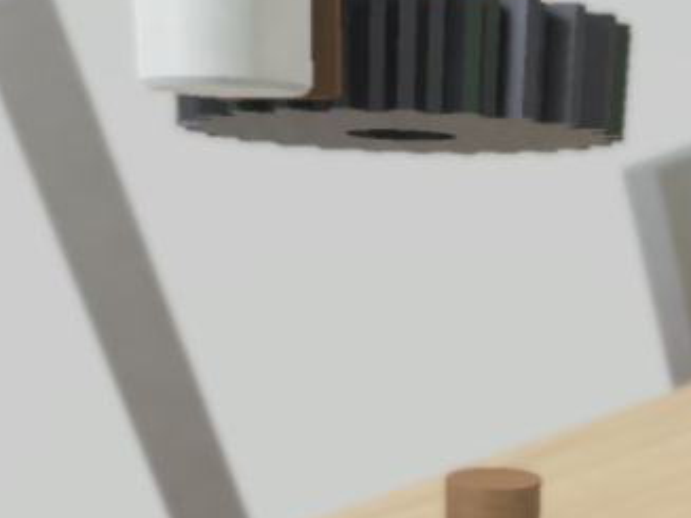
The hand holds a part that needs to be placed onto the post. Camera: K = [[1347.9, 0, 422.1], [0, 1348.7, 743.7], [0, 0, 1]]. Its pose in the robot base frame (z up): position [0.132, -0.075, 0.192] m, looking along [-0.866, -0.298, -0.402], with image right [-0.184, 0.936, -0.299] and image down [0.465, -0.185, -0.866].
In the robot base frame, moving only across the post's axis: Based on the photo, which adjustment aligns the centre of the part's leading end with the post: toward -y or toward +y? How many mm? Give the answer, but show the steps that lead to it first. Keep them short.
Move to the right ≈ 7.7 mm, along [-0.17, 0.94, -0.30]
Move further from the camera ≈ -3.0 mm, along [-0.98, -0.18, -0.01]
y: 7.7 × 0.94 + -3.0 × -0.18 = 7.8 mm
Answer: +y, 7.8 mm
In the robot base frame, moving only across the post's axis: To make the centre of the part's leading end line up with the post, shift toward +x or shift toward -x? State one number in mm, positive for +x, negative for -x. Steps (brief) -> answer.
Move to the right ≈ 7.7 mm, along [-0.17, 0.94, -0.30]
Move further from the camera ≈ -3.0 mm, along [-0.98, -0.18, -0.01]
x: 7.7 × -0.17 + -3.0 × -0.98 = 1.6 mm
Answer: 1.6
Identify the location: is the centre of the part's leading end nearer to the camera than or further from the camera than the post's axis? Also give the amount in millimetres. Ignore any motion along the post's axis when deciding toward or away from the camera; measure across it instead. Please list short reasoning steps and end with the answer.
Leading end at (400, 135), post at (493, 478)
Gap along the axis ≈ 26.2 mm
Pushed straight on, it lands at (402, 469)
Its miss has a component of 8.3 px further from the camera
Scale that way ≈ 2.75 px/mm
Offset = 8.3 / 2.75 = 3.0 mm
Answer: further, 3.0 mm
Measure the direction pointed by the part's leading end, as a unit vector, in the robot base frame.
[0.16, -0.30, -0.94]
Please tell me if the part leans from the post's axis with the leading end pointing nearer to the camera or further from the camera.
nearer
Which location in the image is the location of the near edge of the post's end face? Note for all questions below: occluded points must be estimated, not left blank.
(494, 489)
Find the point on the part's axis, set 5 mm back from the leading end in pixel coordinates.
(402, 64)
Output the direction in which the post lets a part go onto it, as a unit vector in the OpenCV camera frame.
[0.00, 0.91, 0.42]
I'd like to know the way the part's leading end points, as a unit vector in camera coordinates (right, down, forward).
[-0.03, 0.94, 0.33]
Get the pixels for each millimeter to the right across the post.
11.9
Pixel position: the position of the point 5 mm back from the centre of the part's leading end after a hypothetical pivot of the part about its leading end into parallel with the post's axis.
(400, 63)
